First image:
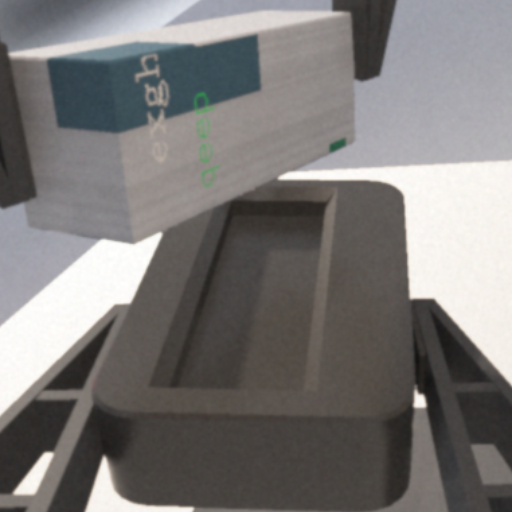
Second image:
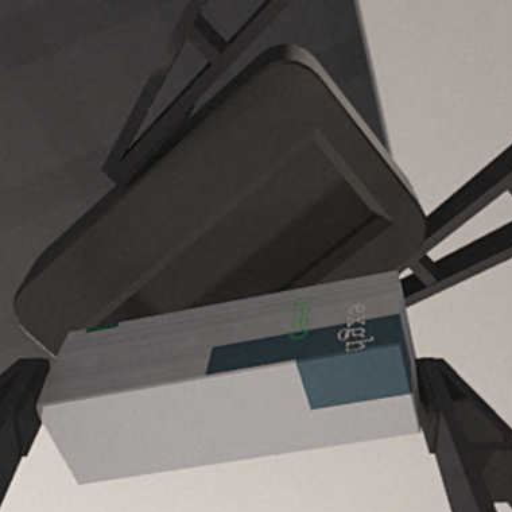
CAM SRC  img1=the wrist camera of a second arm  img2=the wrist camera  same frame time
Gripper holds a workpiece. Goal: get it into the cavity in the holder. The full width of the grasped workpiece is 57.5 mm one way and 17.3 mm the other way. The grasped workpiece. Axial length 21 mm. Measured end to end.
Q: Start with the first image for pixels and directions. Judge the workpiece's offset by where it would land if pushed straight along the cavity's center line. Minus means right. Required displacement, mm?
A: -6 mm
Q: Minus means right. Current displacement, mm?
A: 6 mm
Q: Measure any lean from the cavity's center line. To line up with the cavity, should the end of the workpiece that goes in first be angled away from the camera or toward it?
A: away
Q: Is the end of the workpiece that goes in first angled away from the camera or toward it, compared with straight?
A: toward
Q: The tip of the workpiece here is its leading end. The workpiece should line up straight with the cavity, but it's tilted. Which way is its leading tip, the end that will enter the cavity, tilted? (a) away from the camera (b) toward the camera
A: b
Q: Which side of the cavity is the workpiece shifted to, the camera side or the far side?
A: The far side, 1 mm.
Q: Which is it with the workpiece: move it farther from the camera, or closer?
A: Move it closer to the camera, 1 mm.
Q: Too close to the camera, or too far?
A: Too far.
